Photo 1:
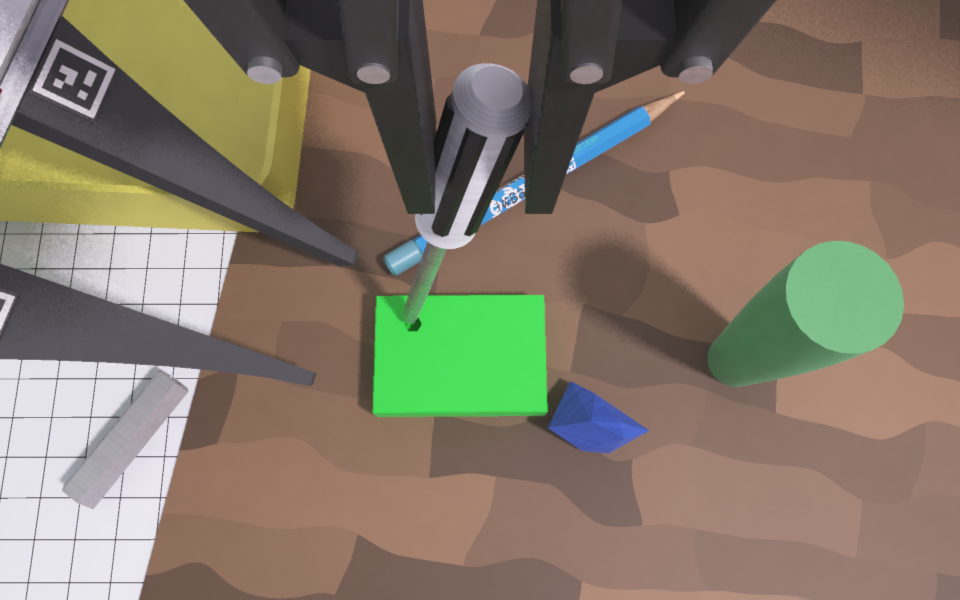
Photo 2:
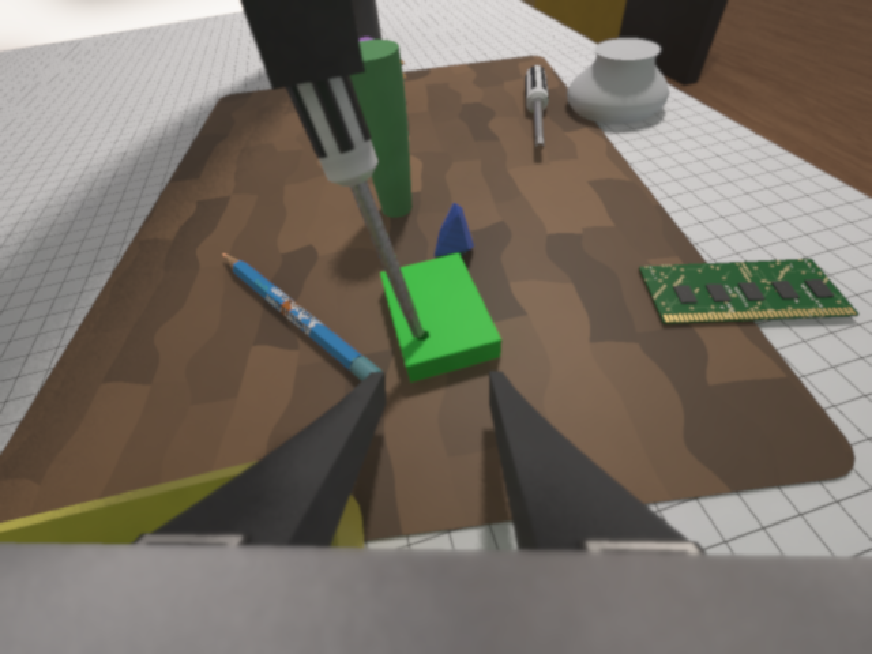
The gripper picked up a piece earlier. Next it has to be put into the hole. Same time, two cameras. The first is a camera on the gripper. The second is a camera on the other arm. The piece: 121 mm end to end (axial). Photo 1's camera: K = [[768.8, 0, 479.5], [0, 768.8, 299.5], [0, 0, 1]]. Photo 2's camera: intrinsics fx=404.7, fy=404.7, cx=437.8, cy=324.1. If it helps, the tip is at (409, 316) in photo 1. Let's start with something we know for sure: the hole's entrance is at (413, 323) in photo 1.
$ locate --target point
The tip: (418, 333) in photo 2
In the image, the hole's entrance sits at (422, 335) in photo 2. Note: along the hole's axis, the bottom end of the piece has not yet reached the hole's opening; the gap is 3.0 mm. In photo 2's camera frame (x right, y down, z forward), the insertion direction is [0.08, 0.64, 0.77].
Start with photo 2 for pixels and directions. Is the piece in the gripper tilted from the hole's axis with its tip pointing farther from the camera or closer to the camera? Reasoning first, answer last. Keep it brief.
If it were straight, the piece would be seen about 39° from end-on
It's seen about 52° from end-on
Its rear end leans 52 - 39 = 13° farther from the camera, so its tip points closer to the camera
Final answer: Closer
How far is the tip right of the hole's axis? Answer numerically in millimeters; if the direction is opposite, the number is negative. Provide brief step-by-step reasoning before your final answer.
Tip at (418, 333), hole at (422, 335)
Gap along the axis ≈ 3.0 mm
Pushed straight in, it lands at (419, 338)
Its miss has a component of 4.0 px left
Scale that way ≈ 2.45 px/mm
Offset = 4.0 / 2.45 = 1.6 mm
Final answer: -1.6
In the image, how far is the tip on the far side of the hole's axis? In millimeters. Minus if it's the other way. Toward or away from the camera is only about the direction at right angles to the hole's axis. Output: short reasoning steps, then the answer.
Photo 2: tip at (418, 333), hole at (422, 335)
Photo 1: tip at (409, 316), hole at (413, 323)
Let g be the gap along the axis, d the offset away from photo 2's camera, and s the offset to the right in photo 2
s ≈ -1.6 mm
In photo 2 it looks 1.0 mm out along the axis: 0.63 g + 0.78 d + 0.01 s = 1.0
In photo 1 it looks -0.2 mm across the axis (right is positive): 0.9 d - 0.44 s = -0.2
Solving: g = 2.9 mm, d = -1.0 mm
Final answer: -1.0
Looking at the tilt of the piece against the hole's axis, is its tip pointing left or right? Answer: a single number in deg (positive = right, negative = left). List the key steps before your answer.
Tip at (418, 333)
50 mm back along its center line: (373, 221)
If it were straight, that would be at (398, 232)
The difference has a component of 23.9 px left
At about 3.17 px/mm, that's 23.9 / 3.17 = 7.5 mm
Its rear end leans asin(7.5 / 50) = 9° that way, so its tip points right
Final answer: 9
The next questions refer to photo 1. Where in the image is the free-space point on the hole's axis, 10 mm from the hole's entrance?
(410, 316)
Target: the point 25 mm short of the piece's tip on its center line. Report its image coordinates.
(421, 286)
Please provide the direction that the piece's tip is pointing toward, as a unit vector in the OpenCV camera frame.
[-0.22, 0.38, 0.90]
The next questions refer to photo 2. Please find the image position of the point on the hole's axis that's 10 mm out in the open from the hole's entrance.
(419, 319)
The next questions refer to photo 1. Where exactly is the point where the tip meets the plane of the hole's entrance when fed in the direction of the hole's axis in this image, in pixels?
(410, 318)
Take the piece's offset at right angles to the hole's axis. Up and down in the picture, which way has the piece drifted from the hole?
Up
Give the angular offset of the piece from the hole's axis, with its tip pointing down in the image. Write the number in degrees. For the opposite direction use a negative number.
7
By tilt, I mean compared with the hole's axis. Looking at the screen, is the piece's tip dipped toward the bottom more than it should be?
Yes
